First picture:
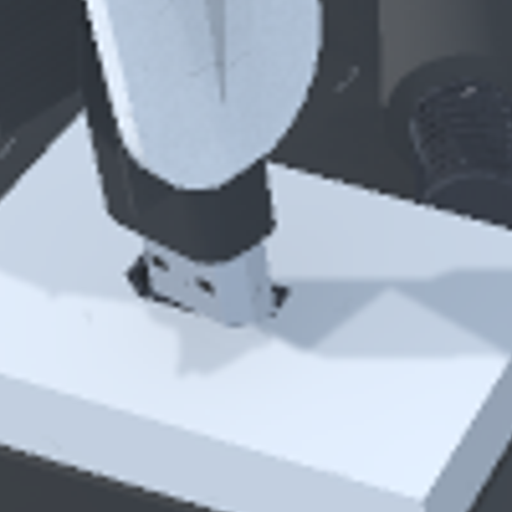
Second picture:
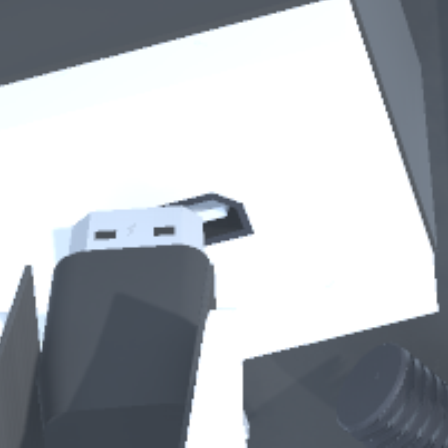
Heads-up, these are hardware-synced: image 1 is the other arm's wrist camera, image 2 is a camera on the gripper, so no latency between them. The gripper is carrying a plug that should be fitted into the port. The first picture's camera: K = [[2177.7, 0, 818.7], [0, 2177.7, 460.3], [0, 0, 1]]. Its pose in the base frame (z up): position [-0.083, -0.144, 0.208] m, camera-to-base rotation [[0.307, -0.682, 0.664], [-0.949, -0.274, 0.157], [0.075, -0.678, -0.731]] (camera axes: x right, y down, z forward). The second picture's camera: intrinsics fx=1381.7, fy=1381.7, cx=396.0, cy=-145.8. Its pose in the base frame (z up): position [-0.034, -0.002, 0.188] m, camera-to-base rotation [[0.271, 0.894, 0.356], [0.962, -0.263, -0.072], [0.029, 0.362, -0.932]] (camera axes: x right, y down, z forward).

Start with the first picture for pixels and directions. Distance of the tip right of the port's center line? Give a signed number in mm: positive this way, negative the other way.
+0.2

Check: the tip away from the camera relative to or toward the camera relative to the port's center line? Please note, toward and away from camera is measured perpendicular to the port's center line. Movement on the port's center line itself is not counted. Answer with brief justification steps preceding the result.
The first picture: tip at [206, 298], port at [203, 289]
The second picture: tip at [138, 223], port at [177, 227]
Let g be the gap along the axis, d the offset away from the first picture's camera, and s the offset to the right in the first picture
s ≈ 0.2 mm
In the first picture it looks -0.9 mm out along the axis: 0.74 g + 0.67 d = -0.9
In the second picture it looks -4.2 mm across the axis (right is positive): 0.89 d - 0.45 s = -4.2
Solving: g = 3.0 mm, d = -4.6 mm
So: toward

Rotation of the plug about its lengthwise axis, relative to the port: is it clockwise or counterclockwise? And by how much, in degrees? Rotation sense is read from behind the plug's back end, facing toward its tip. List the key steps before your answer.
Across its tip, its midline runs from [189, 310] to [223, 287]
Matched to the port, that would run from [194, 311] to [218, 285]
So it's rolled about 16° clockwise
So: clockwise, 16°

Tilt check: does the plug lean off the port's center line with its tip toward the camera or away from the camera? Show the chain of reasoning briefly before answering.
If it were straight, the plug would be seen about 48° from end-on
It's seen about 54° from end-on
Its back end leans 54 - 48 = 6° away from the camera, so its tip points toward the camera
So: toward

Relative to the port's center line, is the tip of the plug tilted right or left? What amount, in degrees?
right, 1°
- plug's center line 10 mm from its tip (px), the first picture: [190, 213]
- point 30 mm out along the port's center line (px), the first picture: [158, 40]
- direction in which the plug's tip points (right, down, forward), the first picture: [-0.03, 0.75, 0.66]
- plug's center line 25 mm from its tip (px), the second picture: [124, 399]
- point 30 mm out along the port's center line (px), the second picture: [138, 427]
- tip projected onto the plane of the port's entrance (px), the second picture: [142, 207]
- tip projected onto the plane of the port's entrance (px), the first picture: [210, 321]
